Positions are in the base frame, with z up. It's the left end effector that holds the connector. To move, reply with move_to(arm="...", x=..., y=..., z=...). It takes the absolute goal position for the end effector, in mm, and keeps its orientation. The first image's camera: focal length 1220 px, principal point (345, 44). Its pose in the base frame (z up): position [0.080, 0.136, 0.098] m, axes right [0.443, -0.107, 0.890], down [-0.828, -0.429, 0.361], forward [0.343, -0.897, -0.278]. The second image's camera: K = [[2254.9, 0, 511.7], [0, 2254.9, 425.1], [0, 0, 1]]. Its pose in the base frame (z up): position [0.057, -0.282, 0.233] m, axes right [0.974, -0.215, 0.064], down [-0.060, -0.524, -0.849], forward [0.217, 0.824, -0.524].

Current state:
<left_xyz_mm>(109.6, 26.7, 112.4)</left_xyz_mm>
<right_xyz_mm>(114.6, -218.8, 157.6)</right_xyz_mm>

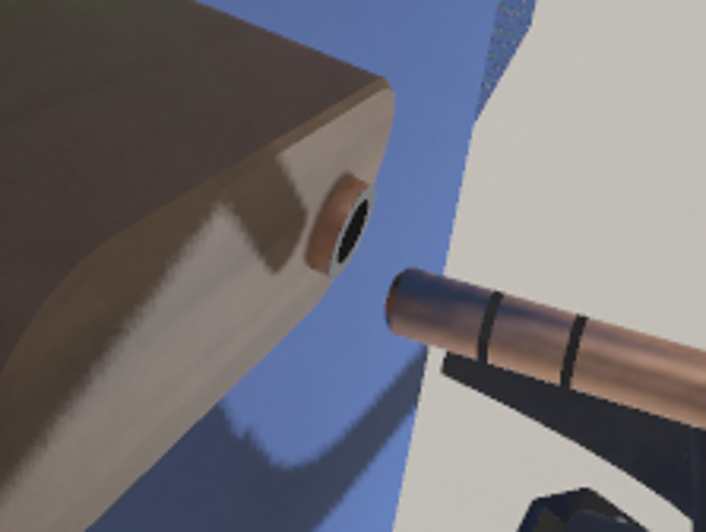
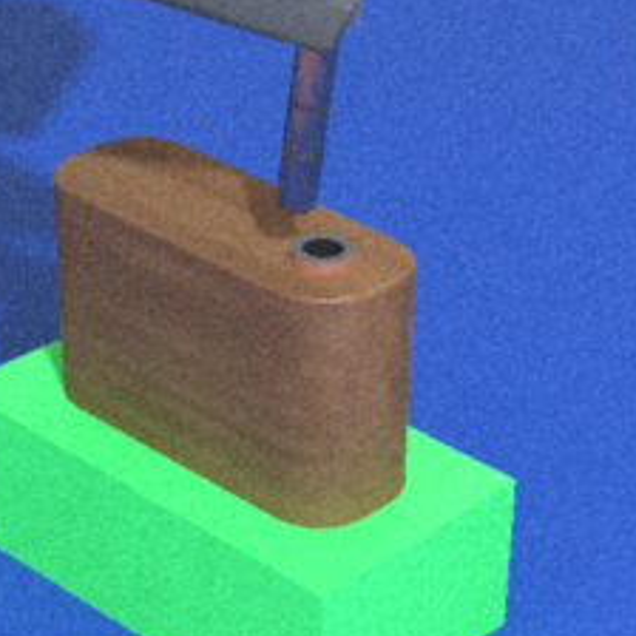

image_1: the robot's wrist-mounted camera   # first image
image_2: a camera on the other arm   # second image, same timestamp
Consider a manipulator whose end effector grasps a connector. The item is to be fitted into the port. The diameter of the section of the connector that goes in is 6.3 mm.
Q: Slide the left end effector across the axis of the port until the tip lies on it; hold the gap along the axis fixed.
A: move_to(arm="left", x=113.9, y=25.7, z=112.4)
